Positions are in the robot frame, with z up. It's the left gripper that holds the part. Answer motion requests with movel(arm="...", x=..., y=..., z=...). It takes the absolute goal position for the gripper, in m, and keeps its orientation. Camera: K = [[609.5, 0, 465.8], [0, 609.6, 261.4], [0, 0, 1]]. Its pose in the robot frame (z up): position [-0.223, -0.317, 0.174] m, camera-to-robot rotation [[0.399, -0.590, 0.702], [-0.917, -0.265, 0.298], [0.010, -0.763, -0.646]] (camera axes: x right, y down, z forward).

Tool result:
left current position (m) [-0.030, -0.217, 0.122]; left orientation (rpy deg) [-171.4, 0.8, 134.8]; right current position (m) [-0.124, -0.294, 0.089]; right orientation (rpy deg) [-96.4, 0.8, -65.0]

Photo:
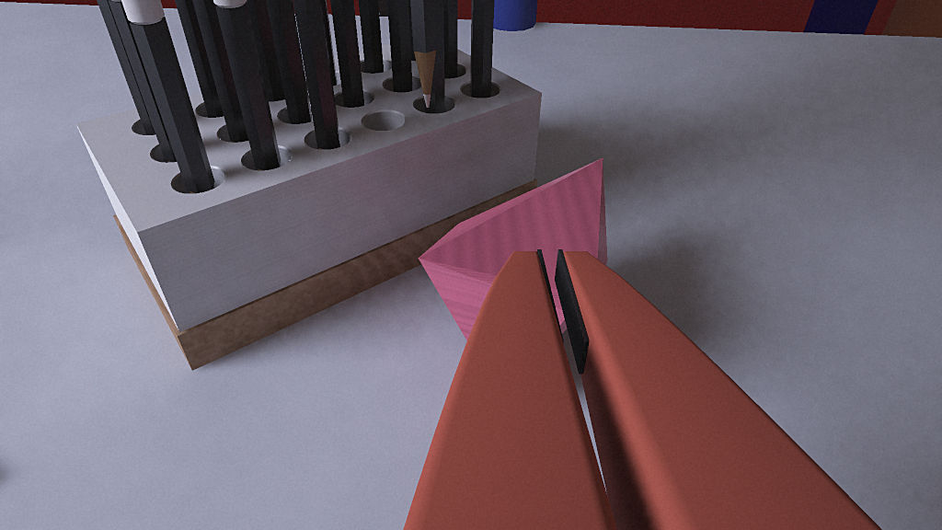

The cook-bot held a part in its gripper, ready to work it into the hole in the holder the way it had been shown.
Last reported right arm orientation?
[-96.4, 0.8, -65.0]
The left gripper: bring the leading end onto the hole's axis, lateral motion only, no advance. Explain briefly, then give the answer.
Now at [-0.030, -0.217, 0.122]
Move by [-0.006, 0.017, 0.000]
x: -0.030 - 0.006 = -0.036
y: -0.217 + 0.017 = -0.200
z: 0.122 + 0.000 = 0.122
So: movel(arm="left", x=-0.036, y=-0.200, z=0.122)
